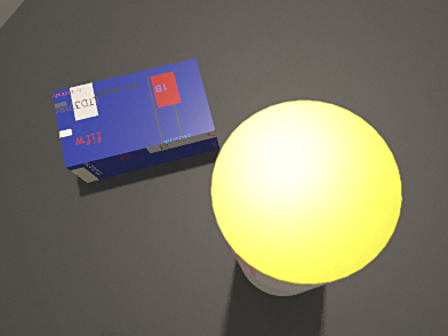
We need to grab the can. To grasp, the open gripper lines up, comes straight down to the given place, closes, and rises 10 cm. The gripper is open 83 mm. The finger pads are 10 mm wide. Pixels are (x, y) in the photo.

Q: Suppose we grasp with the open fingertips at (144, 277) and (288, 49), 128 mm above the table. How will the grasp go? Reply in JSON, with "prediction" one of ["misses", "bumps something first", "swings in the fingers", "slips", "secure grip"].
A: {"prediction": "slips"}
